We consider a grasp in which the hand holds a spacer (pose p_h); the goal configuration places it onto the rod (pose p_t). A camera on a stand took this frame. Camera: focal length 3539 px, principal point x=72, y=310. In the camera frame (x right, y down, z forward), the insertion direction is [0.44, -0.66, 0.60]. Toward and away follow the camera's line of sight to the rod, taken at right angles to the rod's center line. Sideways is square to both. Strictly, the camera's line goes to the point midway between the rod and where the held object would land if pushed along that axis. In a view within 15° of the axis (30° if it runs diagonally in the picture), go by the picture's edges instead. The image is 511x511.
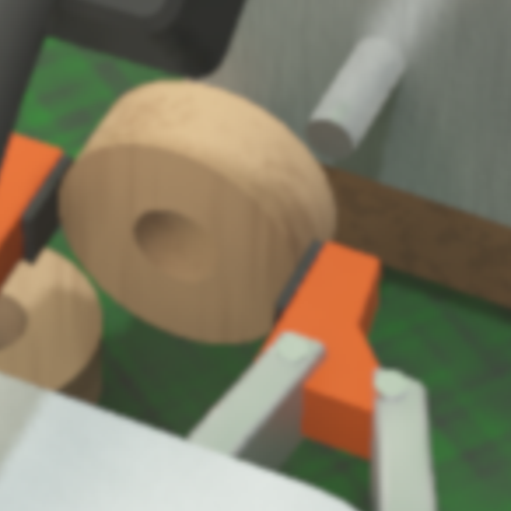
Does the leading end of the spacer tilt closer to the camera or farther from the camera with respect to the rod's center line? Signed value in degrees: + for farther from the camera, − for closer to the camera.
0
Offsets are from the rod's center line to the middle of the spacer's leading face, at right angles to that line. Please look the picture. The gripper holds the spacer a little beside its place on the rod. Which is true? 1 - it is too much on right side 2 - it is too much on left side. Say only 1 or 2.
2
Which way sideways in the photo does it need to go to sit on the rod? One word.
right
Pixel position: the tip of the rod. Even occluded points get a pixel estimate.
x=329, y=138
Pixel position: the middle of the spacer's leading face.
x=218, y=181
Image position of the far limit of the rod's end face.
x=319, y=153
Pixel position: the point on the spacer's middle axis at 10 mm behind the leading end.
x=189, y=225
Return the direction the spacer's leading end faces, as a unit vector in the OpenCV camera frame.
[0.45, -0.66, 0.60]
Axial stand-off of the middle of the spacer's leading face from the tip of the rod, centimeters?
1.58 cm
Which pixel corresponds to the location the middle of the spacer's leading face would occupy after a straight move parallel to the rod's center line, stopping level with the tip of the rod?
x=261, y=115
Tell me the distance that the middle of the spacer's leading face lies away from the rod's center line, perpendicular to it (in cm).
1.12 cm
